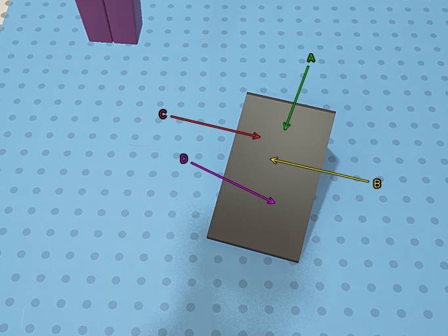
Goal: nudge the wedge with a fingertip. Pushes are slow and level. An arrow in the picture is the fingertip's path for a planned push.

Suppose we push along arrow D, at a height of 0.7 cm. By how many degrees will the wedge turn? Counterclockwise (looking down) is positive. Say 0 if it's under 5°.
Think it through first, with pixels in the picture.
The push goes from (191, 162) to (273, 202).
In the picture, it goes mostly right.
The center of mass is at (275, 163). Projected to the push's height, it's at (274, 167).
The push's line passes below the center of mass.
Pushing right, below the center of mass, turns it counterclockwise.
Answer: 44
